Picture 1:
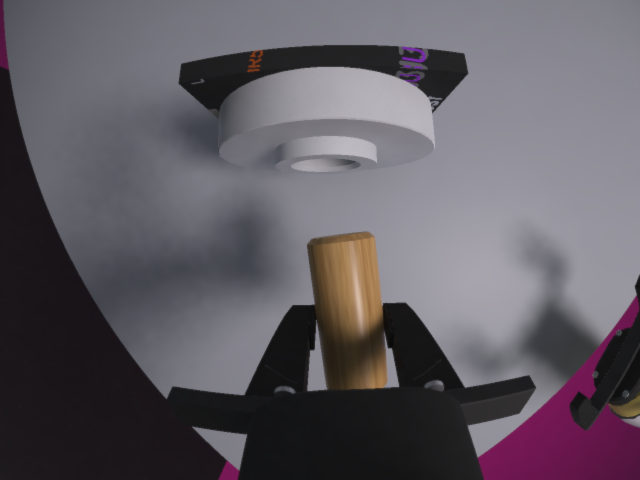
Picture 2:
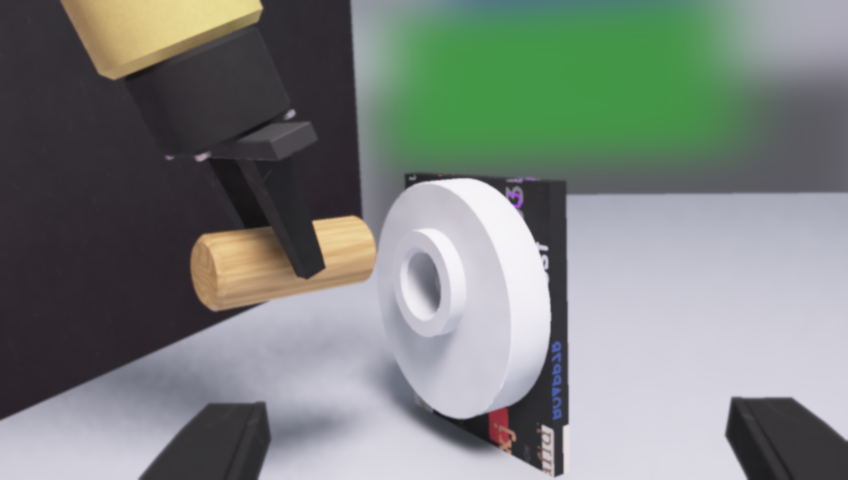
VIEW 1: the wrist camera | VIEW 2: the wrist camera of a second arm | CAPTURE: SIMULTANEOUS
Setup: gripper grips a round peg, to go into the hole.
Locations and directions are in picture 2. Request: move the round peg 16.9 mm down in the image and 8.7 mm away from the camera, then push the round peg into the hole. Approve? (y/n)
No. Tilt the round peg's back end 6° away from the camera, pivoting on its leading end. Then make that move, and guide it straight in.
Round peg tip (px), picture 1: (340, 234)
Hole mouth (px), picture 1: (326, 165)
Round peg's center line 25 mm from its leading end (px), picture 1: (348, 302)
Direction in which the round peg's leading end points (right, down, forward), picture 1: [-0.13, -0.99, -0.04]
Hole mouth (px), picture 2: (420, 284)
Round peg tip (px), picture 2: (360, 249)
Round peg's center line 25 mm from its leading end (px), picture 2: (301, 258)
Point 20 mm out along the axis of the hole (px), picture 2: (376, 291)
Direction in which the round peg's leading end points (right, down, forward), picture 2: [0.77, -0.12, 0.62]
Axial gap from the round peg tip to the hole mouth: 28.8 mm
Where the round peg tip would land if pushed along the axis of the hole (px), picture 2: (424, 240)
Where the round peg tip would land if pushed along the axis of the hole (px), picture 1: (338, 156)

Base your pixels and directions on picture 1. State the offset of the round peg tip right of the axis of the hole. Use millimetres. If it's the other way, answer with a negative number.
4.8

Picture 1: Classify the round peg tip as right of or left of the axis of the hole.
Right

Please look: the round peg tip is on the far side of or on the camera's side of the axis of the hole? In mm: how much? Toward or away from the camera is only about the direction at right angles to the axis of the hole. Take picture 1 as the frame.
18.4 mm to the camera's side

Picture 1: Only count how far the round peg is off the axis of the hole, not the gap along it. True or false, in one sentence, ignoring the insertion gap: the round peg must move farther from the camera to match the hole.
True, it must move farther from the camera.
